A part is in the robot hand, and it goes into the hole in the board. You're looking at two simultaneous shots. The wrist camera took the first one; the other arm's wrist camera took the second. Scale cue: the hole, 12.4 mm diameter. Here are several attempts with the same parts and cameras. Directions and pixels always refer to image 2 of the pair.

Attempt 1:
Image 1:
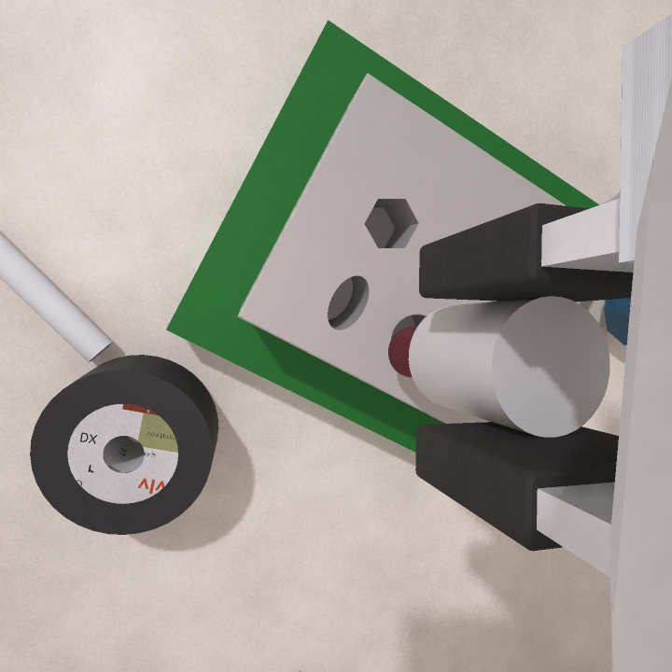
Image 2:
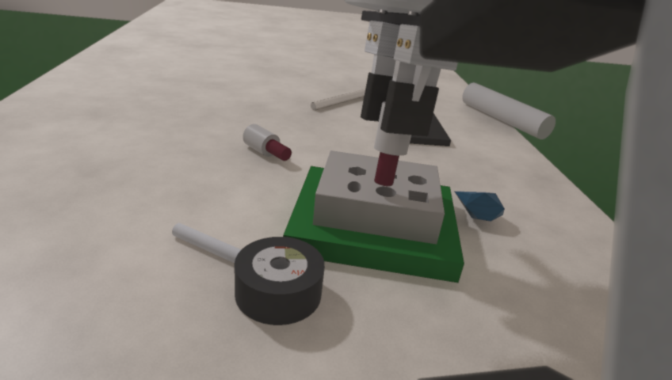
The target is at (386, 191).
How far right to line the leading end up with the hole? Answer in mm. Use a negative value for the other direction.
+2.4

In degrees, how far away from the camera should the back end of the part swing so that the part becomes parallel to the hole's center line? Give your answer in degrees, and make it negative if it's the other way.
-11

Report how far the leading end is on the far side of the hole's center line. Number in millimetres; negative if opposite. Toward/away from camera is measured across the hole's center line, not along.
-3.1

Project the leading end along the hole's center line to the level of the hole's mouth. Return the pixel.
(381, 193)

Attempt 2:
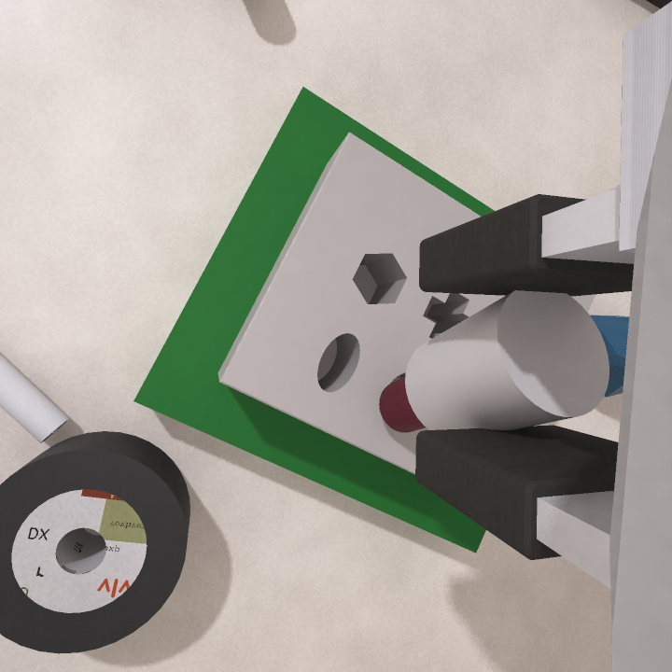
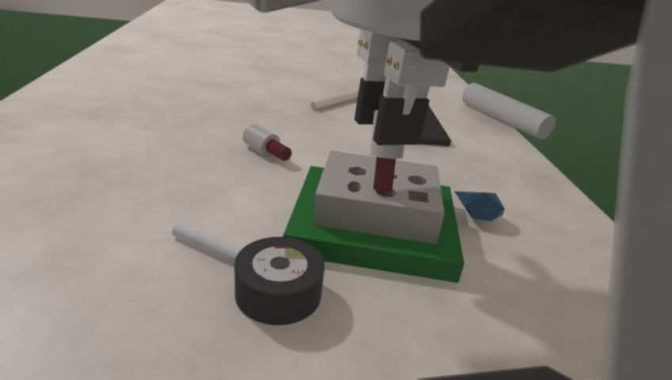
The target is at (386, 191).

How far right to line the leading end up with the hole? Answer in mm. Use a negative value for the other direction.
+2.2

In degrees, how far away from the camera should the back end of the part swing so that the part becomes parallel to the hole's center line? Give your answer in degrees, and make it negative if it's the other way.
-20

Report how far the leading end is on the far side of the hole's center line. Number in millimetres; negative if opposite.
-2.7

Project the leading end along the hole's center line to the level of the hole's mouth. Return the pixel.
(382, 193)

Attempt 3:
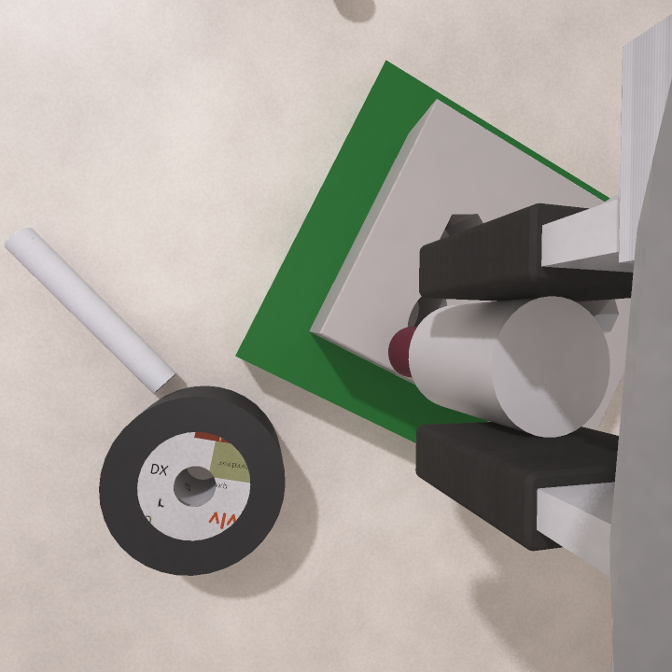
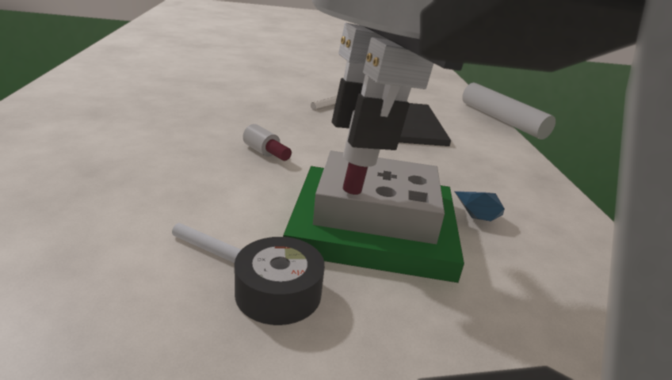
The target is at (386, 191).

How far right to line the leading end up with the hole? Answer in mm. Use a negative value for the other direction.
+19.8

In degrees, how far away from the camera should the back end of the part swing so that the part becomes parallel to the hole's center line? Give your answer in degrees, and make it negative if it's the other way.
-4

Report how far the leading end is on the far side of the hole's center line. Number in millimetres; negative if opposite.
-9.5

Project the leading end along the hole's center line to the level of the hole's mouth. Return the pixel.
(351, 194)

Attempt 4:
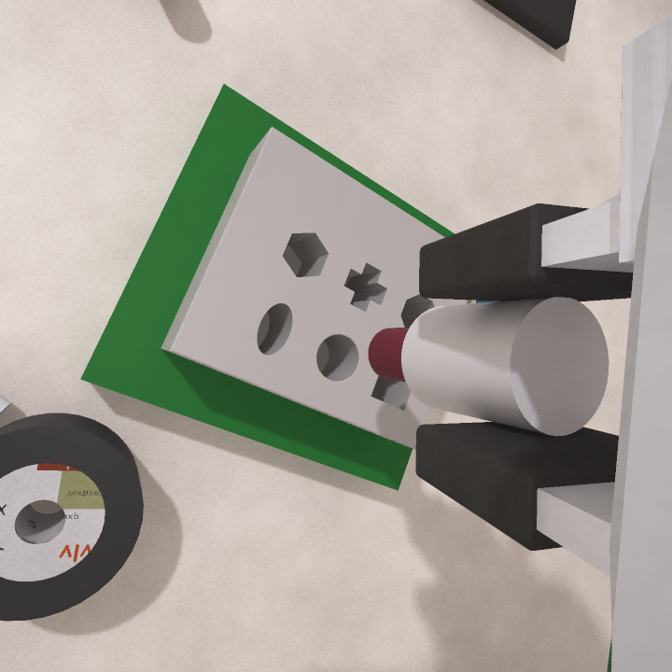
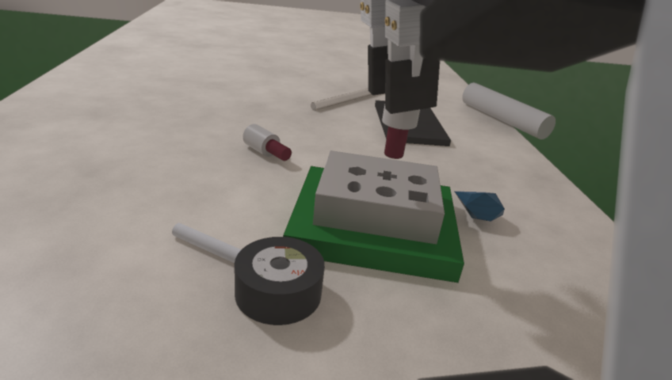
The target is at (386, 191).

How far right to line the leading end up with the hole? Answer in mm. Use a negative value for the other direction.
-0.5

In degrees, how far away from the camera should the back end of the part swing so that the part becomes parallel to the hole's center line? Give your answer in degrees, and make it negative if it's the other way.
0

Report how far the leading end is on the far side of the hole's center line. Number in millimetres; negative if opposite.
+2.6

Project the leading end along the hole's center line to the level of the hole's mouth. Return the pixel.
(387, 189)

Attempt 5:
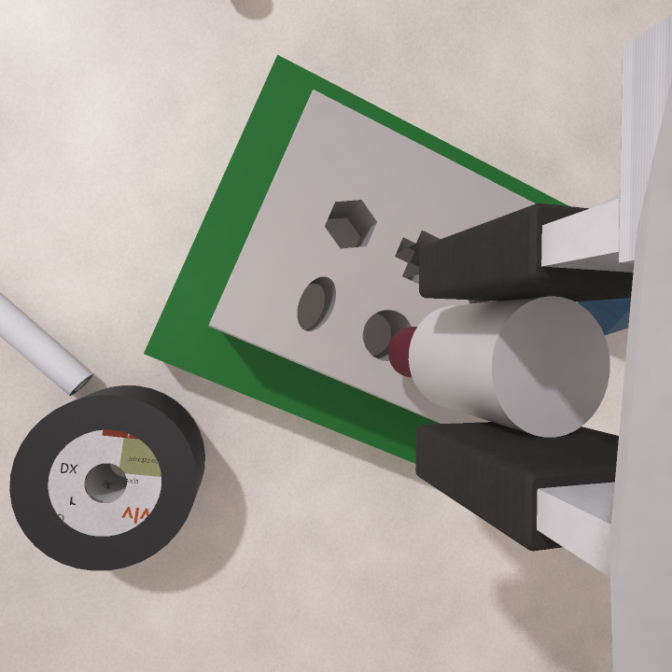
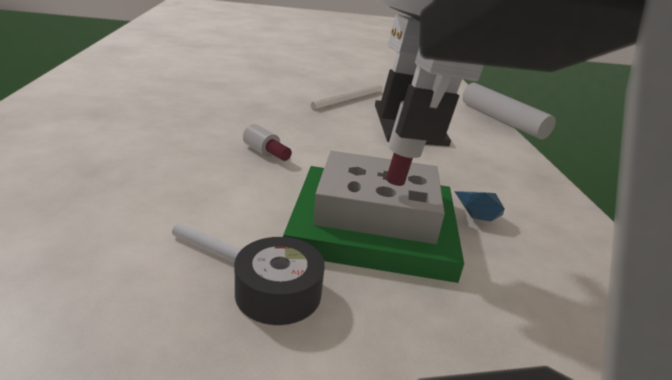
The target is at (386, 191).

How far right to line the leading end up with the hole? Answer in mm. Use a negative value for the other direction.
-4.1

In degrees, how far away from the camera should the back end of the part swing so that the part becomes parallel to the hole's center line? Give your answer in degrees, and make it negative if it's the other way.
-4

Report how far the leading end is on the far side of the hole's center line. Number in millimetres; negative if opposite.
-1.8

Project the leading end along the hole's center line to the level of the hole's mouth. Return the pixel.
(392, 194)
